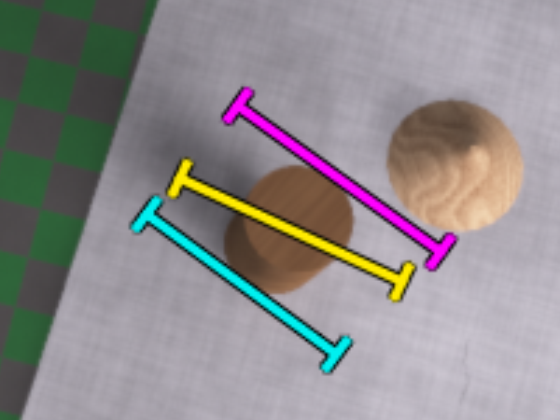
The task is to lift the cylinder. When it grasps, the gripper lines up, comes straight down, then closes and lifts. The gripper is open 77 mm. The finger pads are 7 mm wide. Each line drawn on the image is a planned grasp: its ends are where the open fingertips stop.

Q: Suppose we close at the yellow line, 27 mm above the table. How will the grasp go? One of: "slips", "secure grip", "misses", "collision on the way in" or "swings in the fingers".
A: secure grip
